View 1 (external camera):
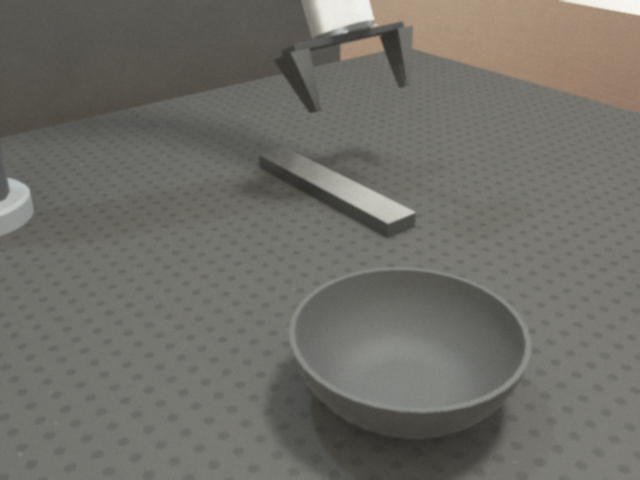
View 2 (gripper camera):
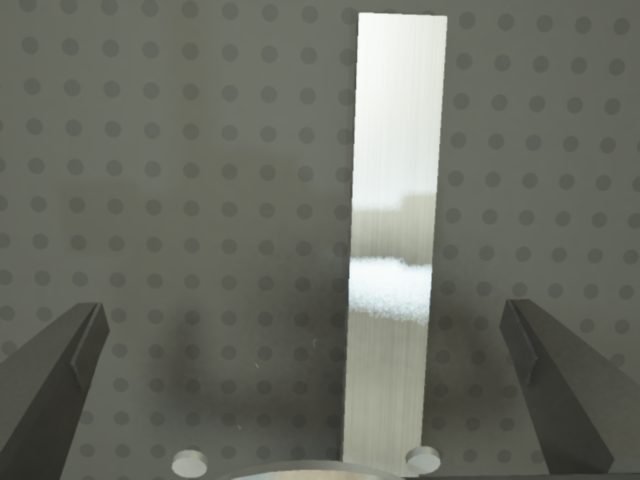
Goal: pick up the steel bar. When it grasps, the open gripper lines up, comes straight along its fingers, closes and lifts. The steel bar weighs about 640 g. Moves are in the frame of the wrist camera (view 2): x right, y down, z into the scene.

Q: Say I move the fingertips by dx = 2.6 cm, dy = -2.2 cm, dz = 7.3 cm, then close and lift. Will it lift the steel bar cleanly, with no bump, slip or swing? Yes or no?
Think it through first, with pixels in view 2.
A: Open fingertips: [249, 232] and [508, 230]
Their height above the table: 1.0 cm
Way in: clear.
The fingers overlap it by 0.6 cm from their tips.
Width at the pads: 3.0 cm
Once gripped, the pads press on it head-on.
Weight: about 640 g
Center of mass: [388, 265]
The pads can hold that.
Answer: Yes

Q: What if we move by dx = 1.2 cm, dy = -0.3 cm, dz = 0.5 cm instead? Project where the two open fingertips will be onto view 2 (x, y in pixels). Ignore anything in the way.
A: [158, 301] and [539, 298]

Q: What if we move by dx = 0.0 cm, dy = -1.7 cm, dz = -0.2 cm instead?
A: [103, 247] and [504, 245]

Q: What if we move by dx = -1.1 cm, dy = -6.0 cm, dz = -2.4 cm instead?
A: [11, 44] and [489, 46]

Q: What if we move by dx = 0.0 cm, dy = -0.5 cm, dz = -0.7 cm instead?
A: [95, 299] and [511, 295]

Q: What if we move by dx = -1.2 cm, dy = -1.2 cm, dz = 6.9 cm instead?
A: [146, 259] and [410, 257]

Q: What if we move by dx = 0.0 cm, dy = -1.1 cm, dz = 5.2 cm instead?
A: [164, 264] and [453, 262]

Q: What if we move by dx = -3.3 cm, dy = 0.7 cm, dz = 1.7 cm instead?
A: [13, 332] and [368, 329]

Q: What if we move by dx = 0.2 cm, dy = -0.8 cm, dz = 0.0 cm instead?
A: [115, 283] and [511, 280]
